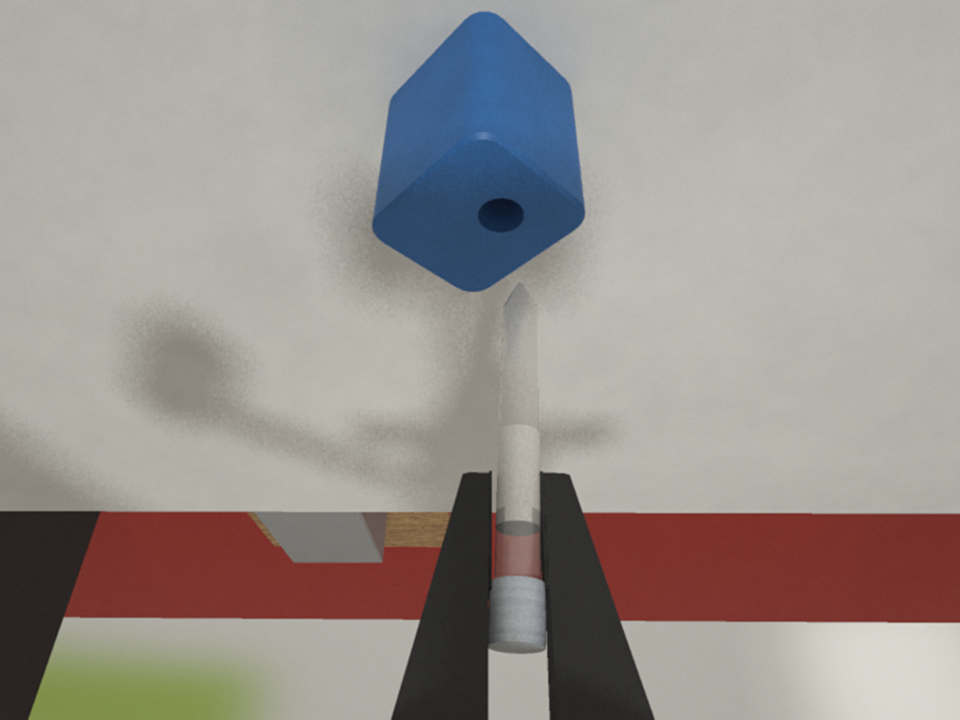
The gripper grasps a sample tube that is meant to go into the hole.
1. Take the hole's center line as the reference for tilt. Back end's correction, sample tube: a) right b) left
a

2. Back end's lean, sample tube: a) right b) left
b

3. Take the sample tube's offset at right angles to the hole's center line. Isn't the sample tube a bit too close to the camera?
No

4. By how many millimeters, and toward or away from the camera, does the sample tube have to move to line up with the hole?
10 mm toward the camera.

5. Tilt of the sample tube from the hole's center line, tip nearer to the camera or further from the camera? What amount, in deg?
0.0 deg

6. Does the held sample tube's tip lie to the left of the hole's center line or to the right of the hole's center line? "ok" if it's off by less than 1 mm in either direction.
Right

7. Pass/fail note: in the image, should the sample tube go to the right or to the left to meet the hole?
To the left

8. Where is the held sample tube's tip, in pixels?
(520, 285)

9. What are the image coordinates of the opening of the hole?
(501, 215)

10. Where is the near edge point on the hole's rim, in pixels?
(500, 198)

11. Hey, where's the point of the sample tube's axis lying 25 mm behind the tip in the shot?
(519, 376)

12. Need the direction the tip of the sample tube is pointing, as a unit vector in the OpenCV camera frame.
[0.04, -0.83, 0.56]

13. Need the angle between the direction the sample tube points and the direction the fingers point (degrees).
2.5

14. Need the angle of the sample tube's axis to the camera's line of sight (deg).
49.3

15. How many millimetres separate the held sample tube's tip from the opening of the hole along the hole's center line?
13 mm

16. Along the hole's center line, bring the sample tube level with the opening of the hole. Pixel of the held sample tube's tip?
(519, 245)

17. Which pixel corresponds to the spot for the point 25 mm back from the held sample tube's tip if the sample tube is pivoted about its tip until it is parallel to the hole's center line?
(523, 376)

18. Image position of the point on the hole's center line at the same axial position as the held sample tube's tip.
(501, 256)
